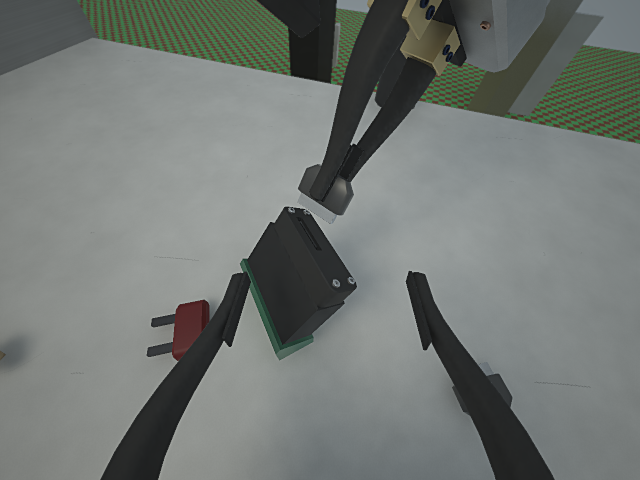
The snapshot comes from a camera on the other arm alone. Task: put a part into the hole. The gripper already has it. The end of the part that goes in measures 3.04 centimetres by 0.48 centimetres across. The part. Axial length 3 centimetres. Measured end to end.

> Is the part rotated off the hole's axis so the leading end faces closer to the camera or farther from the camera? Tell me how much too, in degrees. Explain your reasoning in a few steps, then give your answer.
If it were straight, the part would be seen about 64° from end-on
It's seen about 71° from end-on
Its tail end leans 71 - 64 = 7° farther from the camera, so its leading end points closer to the camera
So: 7° closer
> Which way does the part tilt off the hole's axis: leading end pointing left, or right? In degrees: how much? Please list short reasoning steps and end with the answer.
Leading end at [314, 212]
10 mm back along its center line: [320, 200]
If it were straight, that would be at [322, 201]
The difference has a component of 2.5 px left
At about 1.46 px/mm, that's 2.5 / 1.46 = 1.7 mm
Its tail end leans asin(1.7 / 10) = 10° that way, so its leading end points right
So: 10° right
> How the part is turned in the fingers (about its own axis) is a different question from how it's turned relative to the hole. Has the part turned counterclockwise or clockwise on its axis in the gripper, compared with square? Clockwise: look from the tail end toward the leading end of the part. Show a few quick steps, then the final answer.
Across its leading end, its midline runs from [298, 201] to [331, 223]
Square in the fingers, that would run from [300, 201] to [329, 224]
So it's rolled about 10° counterclockwise
So: Counterclockwise
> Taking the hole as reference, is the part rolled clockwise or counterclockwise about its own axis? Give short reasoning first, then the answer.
Across its leading end, its midline runs from [298, 201] to [331, 223]
Matched to the hole, that would run from [303, 201] to [327, 224]
So it's rolled about 20° counterclockwise
So: Counterclockwise
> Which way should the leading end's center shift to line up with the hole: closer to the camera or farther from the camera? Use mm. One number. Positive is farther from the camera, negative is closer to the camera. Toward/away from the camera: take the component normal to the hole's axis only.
-15.1
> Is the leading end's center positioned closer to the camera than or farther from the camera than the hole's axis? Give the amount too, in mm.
15.1 mm farther
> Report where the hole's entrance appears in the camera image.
[308, 233]
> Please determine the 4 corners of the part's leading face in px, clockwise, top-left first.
[296, 201], [300, 201], [333, 223], [330, 224]
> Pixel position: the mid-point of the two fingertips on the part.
[324, 198]
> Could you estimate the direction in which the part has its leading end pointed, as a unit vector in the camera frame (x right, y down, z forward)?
[-0.42, 0.81, 0.40]
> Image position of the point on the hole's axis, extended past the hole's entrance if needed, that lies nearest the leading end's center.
[314, 225]
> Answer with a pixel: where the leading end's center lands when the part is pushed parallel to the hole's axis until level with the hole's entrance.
[309, 220]
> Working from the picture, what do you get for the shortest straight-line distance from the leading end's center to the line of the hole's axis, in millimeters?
15.9
